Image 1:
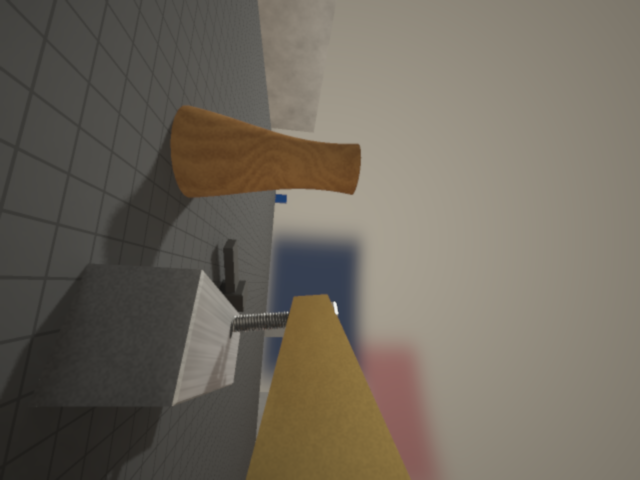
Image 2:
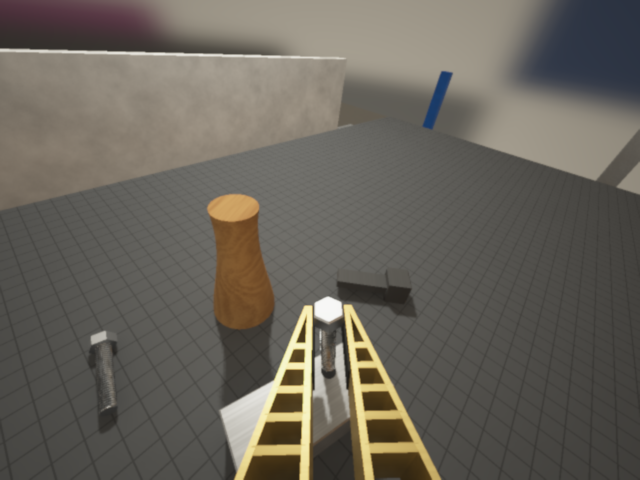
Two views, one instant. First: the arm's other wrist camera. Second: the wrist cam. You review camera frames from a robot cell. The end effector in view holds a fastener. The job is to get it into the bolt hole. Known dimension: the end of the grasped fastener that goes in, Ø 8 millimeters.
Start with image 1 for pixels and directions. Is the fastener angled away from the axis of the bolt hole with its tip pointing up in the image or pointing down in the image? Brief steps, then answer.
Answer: Tip at [234, 323]
20 mm back along its center line: [277, 320]
If it were straight, that would be at [277, 325]
The difference has a component of 4.5 px up in the image
At about 2.23 px/mm, that's 4.5 / 2.23 = 2.0 mm
Its tail end leans asin(2.0 / 20) = 6° that way, so its tip points down in the image
=> Down
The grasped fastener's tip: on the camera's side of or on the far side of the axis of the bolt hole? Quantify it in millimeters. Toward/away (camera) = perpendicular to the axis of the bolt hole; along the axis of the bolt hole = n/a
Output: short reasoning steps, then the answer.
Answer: Image 1: tip at [234, 323], bolt hole at [231, 329]
Image 2: tip at [328, 364], bolt hole at [328, 370]
Let g be the gap along the axis, d the offset away from image 1's camera, and s the offset downward in image 1
s ≈ -2.4 mm
In image 1 it looks 0.9 mm out along the axis: 0.98 g + 0.18 d = 0.9
In image 2 it looks 2.7 mm out along the axis: 0.43 g + 0.75 d - 0.5 s = 2.7
Solving: g = 0.6 mm, d = 1.6 mm
=> Far side, 1.6 mm
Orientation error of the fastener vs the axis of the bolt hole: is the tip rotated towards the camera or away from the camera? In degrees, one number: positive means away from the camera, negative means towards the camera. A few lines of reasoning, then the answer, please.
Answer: If it were straight, the fastener would be seen about 80° from end-on
It's seen about 75° from end-on
Its tail end leans 80 - 75 = 5° towards the camera, so its tip points away from the camera
=> +5
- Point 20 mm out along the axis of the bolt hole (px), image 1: [275, 330]
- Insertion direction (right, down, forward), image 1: [-0.99, -0.07, -0.11]
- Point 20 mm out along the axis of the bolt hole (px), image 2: [333, 352]
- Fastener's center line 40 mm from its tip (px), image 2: [328, 319]
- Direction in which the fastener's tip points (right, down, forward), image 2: [0.02, 0.79, 0.61]
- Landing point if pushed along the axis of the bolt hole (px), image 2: [328, 365]
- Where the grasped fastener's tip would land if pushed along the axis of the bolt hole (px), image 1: [232, 323]
